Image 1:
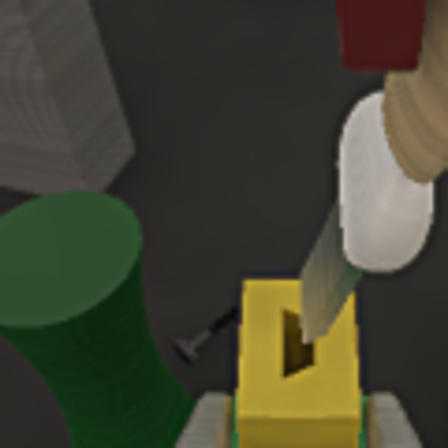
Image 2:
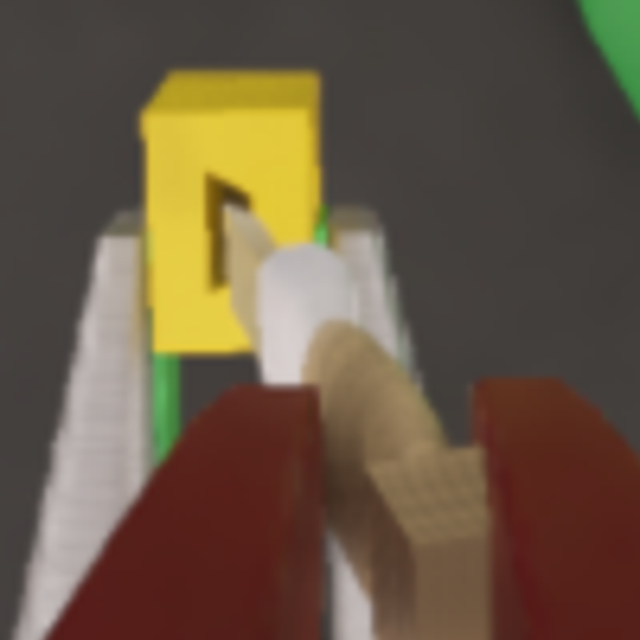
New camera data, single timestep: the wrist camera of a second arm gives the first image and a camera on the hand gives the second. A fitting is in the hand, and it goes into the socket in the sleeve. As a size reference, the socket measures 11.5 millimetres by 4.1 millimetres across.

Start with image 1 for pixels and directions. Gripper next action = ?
Tilt the fitting's back end 15.6 degrees left and 7.7 degrees farther from the camera, pivoting on its tip. Twist it 2.7 degrees clockwise, as seen from its back end. Move the fitting 1.6 mm left. Then slide it straight in.
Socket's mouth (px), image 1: (298, 342)
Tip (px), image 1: (312, 312)
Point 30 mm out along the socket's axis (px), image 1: (298, 154)
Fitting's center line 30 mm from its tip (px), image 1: (402, 143)
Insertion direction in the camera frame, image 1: [0.00, 0.81, 0.59]
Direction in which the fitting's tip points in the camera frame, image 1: [-0.27, 0.69, 0.67]
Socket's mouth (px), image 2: (229, 232)
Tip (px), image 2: (243, 252)
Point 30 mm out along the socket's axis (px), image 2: (200, 320)
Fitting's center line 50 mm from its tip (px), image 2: (406, 519)
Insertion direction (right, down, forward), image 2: [0.00, -0.23, 0.97]
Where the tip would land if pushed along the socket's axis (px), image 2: (247, 236)
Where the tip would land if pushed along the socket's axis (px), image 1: (311, 345)
